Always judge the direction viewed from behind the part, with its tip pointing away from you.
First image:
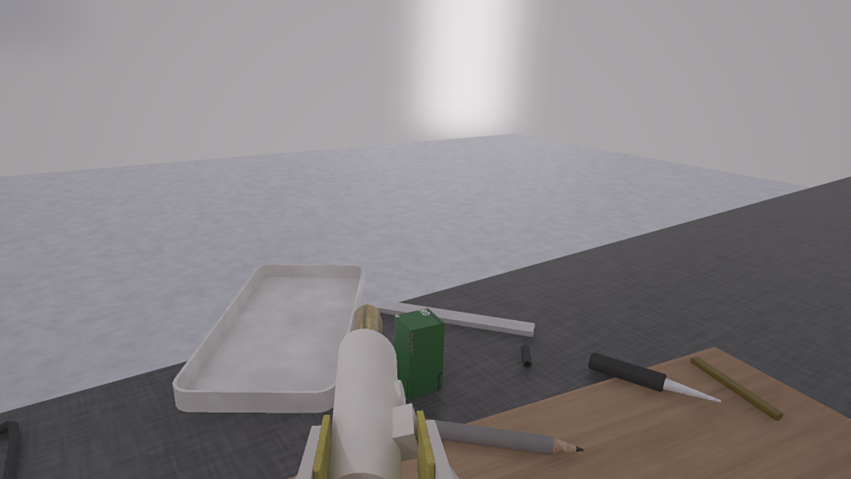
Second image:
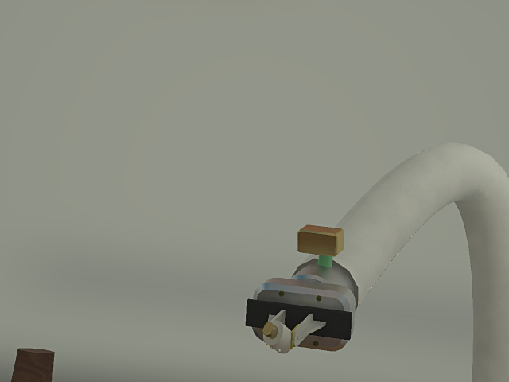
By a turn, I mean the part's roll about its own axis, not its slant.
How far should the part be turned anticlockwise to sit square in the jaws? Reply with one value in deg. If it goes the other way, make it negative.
-14

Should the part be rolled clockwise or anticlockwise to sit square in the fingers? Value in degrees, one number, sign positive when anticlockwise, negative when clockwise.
-14
